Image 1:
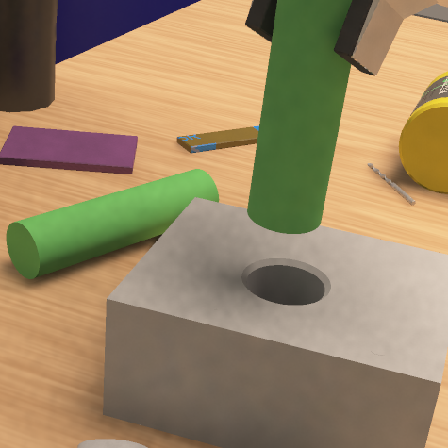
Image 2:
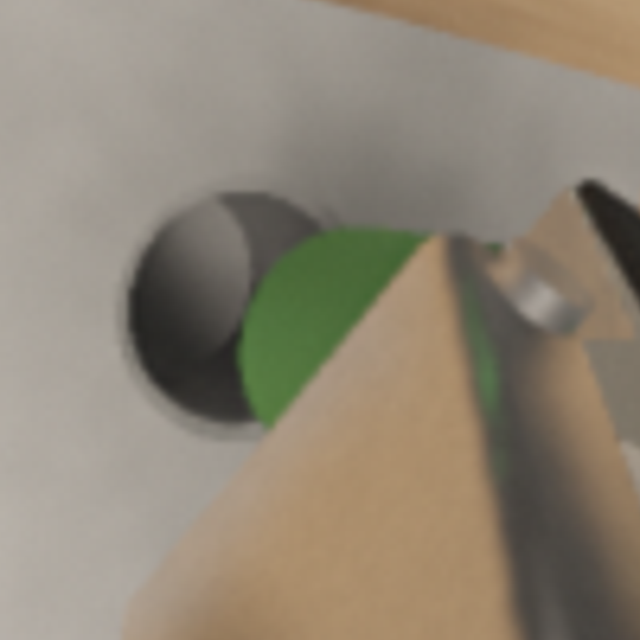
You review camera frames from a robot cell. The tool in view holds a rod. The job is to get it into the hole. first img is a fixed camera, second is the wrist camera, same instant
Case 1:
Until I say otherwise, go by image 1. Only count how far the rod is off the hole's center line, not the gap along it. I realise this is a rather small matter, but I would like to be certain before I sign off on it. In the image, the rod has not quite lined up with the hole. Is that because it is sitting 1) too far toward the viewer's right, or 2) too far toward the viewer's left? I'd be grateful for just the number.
2

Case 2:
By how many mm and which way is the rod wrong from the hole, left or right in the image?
4 mm left

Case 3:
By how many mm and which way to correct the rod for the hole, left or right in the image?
4 mm right

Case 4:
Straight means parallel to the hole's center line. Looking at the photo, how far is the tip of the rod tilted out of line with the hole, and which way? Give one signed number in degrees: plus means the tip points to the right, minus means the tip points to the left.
-2°

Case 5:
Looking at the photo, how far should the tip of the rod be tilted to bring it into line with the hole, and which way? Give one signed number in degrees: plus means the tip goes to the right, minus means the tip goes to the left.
2°

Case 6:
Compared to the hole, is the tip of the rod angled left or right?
Left.

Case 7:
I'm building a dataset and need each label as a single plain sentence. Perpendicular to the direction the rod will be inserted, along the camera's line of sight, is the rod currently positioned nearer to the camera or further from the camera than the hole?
It is positioned further from the camera.

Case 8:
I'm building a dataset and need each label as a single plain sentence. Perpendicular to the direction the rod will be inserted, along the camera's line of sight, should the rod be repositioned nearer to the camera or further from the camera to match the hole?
It should be repositioned nearer to the camera.
